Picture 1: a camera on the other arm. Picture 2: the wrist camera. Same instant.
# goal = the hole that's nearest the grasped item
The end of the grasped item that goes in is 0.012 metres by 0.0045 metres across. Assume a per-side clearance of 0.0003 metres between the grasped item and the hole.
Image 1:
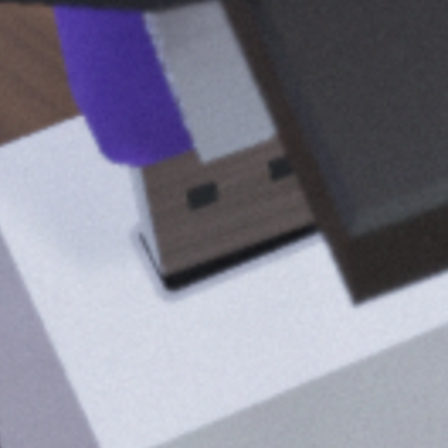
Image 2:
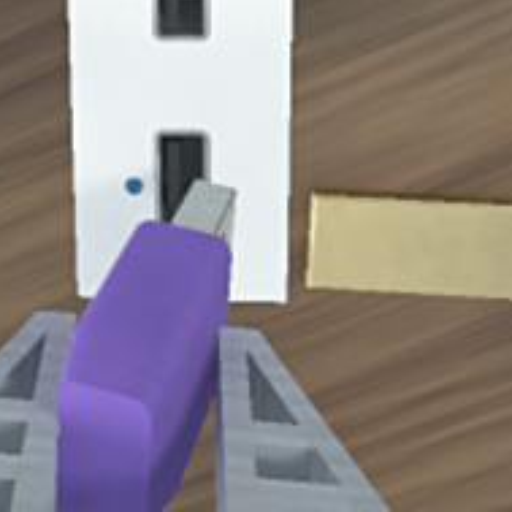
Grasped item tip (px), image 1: [242, 222]
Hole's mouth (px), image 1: [241, 227]
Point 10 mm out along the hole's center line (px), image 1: [242, 146]
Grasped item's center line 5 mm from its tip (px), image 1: [232, 165]
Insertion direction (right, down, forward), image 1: [-0.03, 0.63, 0.78]
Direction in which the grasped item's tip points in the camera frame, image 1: [0.10, 0.79, 0.60]
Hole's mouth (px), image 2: [182, 186]
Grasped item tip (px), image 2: [212, 232]
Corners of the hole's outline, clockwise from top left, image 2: [158, 133], [205, 134], [205, 237], [160, 236]
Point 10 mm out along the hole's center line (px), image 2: [180, 234]
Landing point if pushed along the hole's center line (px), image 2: [212, 198]
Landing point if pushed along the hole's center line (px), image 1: [241, 277]
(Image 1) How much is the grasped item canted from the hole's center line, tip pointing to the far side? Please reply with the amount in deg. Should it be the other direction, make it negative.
-14
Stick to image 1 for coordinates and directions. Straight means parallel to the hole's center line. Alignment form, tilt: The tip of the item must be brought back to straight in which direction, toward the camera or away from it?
The tip must be brought back 14° away from the camera.
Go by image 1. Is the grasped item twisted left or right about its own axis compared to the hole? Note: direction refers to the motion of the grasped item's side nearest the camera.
Left
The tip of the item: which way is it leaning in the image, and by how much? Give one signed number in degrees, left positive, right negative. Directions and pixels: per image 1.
-8°
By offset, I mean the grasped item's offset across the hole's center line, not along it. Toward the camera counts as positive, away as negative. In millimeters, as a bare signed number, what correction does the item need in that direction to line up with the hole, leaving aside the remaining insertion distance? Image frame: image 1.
-4
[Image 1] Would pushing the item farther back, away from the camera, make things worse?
No
